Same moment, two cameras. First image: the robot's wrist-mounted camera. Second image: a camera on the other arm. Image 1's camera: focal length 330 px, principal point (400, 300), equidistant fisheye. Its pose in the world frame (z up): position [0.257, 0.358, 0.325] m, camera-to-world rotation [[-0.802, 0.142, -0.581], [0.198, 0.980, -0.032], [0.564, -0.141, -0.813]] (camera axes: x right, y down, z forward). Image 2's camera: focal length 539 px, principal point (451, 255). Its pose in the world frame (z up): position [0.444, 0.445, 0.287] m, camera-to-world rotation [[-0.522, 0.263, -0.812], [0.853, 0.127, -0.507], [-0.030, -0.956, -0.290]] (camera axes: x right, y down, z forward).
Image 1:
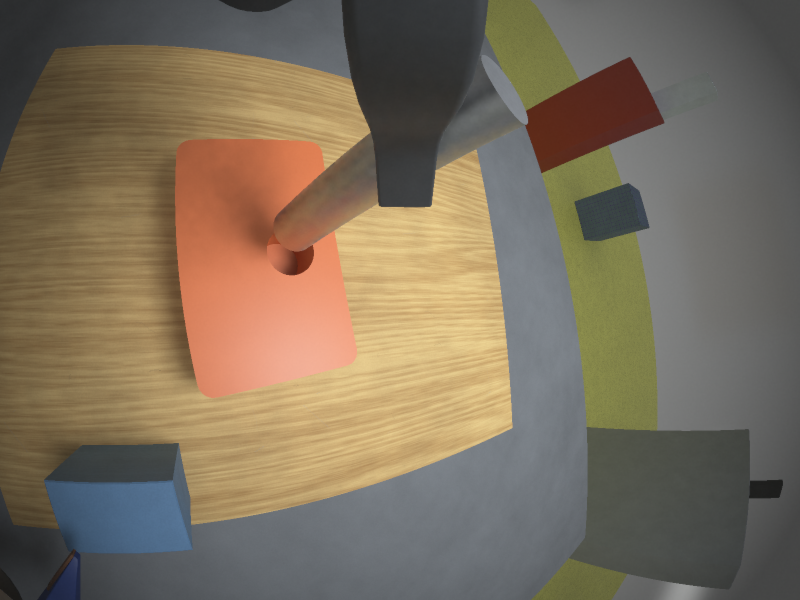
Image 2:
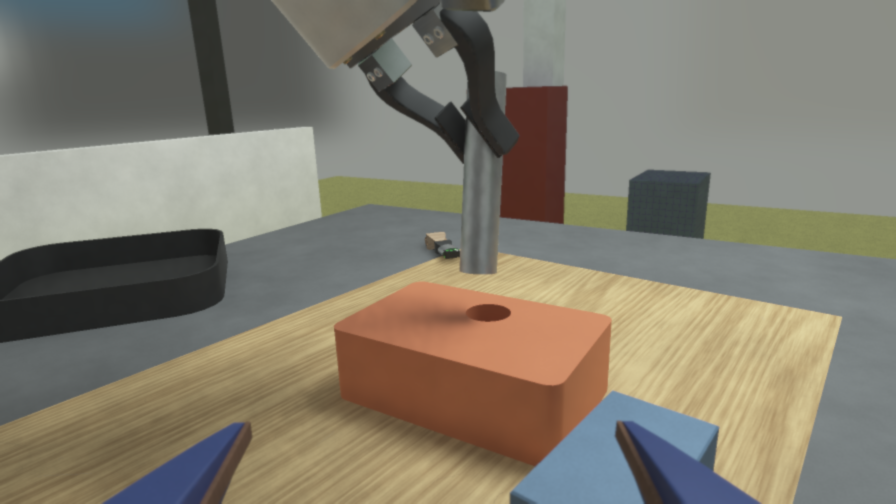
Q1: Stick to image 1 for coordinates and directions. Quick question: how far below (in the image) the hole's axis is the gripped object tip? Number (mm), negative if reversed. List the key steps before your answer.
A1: Tip at (294, 229), hole at (290, 251)
Gap along the axis ≈ 24.3 mm
Pushed straight in, it lands at (280, 246)
Its miss has a component of 3.2 px toward the top of the picture
Scale that way ≈ 1.95 px/mm
Offset = 3.2 / 1.95 = 1.6 mm
So: -1.6
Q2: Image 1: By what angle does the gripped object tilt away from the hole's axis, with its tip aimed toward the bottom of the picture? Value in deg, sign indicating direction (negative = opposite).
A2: +4
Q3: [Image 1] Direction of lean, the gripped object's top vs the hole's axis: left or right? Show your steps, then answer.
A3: Tip at (294, 229)
50 mm back along its center line: (368, 173)
If it were straight, that would be at (344, 174)
The difference has a component of 25.8 px right
At about 3.07 px/mm, that's 25.8 / 3.07 = 8.4 mm
Its top leans asin(8.4 / 50) = 10° that way, so its tip points left
So: right
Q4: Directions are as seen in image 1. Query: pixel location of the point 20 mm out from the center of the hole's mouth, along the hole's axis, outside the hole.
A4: (303, 238)
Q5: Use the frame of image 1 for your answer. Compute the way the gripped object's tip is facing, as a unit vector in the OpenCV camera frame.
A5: [-0.69, 0.19, 0.69]
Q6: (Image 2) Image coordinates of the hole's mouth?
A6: (488, 312)
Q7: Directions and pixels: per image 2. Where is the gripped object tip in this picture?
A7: (478, 271)
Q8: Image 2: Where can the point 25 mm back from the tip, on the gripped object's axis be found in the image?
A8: (480, 223)
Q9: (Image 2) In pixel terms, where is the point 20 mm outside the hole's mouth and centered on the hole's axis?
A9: (487, 277)
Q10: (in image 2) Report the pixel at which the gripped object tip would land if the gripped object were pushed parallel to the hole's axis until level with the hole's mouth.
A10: (478, 314)
